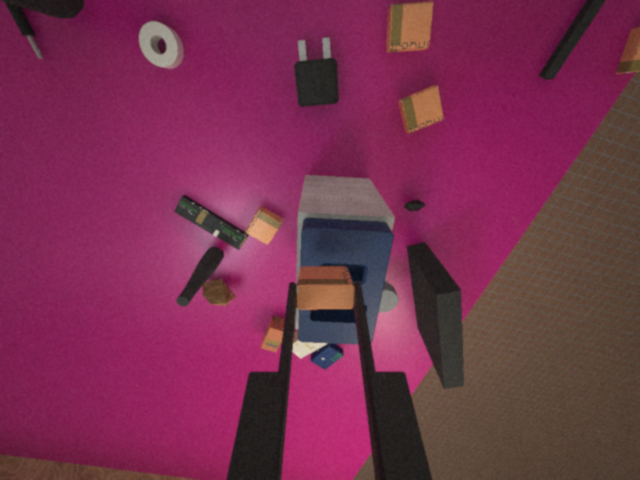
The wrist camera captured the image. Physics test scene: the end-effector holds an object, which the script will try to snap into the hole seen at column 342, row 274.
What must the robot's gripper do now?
Swing the object's tail end 16 degrees away from the camera, pivoting on its leading end. Twist it 3 degrees clockwise, as seen from its tail end. Move the object 13.7 mm right and 12.5 mm away from the camera. Then slide it straight in.
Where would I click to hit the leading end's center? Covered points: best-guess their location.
[323, 276]
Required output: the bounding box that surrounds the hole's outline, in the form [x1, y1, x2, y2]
[320, 264, 365, 283]
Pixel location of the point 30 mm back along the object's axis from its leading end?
[325, 293]
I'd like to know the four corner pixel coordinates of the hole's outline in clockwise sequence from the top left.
[321, 264], [365, 266], [363, 283], [320, 281]
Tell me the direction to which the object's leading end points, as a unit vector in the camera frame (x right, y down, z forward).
[-0.01, -0.19, 0.98]
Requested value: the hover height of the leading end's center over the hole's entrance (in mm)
19.1 mm
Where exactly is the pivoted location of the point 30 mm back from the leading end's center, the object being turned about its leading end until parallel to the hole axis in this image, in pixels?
[324, 306]
